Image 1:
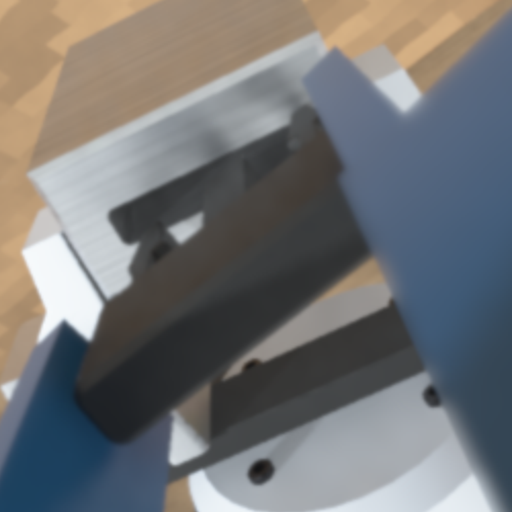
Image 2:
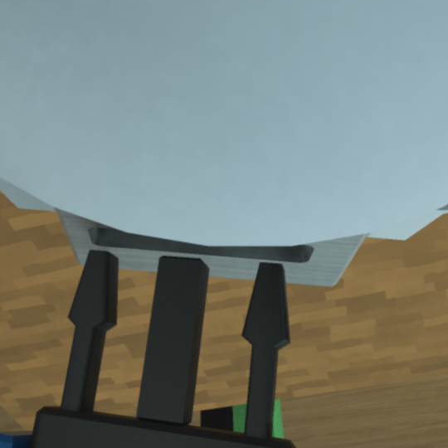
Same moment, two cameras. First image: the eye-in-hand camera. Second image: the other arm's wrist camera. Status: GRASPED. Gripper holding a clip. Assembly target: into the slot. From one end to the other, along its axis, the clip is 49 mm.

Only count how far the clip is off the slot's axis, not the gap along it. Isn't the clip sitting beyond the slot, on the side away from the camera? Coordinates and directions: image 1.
No

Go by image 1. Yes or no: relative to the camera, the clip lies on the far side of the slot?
No

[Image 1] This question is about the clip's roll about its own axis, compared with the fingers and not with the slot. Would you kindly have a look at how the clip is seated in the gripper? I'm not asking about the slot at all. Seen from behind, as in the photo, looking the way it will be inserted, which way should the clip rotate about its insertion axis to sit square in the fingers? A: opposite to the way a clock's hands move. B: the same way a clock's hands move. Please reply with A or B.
A

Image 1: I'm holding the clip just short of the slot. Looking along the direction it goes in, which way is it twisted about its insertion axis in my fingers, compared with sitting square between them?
Clockwise

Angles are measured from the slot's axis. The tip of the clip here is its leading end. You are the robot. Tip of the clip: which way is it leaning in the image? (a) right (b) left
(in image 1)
a

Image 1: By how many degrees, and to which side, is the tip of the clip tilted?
2° to the right

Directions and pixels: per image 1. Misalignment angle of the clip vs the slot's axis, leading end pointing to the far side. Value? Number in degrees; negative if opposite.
12

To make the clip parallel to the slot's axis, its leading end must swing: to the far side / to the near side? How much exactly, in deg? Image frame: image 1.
Near side, 12°

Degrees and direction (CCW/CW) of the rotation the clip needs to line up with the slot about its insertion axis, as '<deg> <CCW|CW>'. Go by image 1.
12 CW
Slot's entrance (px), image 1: (221, 180)
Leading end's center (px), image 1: (235, 183)
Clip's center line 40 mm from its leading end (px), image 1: (239, 279)
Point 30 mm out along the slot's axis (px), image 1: (233, 284)
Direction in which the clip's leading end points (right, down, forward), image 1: [0.00, -0.14, 0.99]
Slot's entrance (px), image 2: (200, 245)
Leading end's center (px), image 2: (185, 260)
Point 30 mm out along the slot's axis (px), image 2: (184, 425)
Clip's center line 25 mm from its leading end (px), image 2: (165, 412)
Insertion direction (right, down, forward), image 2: [0.08, -0.87, 0.49]
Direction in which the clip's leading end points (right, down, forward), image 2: [0.12, -0.94, 0.31]
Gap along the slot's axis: 3 mm
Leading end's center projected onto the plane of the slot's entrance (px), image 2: (186, 244)
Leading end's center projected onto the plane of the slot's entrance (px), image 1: (234, 174)

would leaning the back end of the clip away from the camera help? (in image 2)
no

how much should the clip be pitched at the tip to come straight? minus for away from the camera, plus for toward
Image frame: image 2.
-12°
